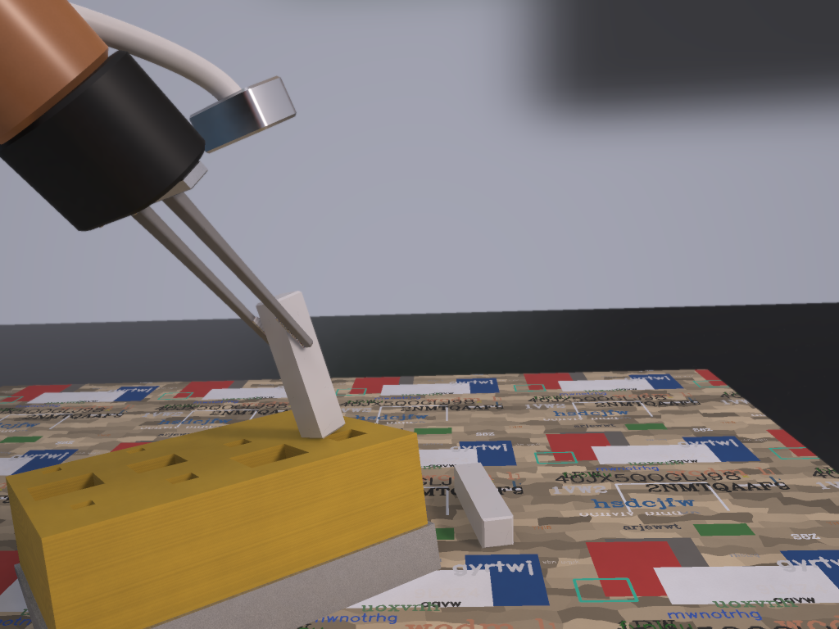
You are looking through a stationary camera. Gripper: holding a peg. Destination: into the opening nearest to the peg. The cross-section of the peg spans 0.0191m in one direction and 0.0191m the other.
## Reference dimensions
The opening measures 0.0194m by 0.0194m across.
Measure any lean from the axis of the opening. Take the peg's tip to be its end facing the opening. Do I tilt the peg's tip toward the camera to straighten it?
Yes.
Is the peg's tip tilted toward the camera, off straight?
No.
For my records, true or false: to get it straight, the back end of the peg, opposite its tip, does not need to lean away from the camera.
False
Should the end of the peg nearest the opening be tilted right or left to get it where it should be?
left
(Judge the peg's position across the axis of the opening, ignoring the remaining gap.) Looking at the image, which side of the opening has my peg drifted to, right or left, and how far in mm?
Left, 11.8 mm
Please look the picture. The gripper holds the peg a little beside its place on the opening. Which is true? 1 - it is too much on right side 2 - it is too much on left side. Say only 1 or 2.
2
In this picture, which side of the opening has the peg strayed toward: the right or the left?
It has strayed toward the left.
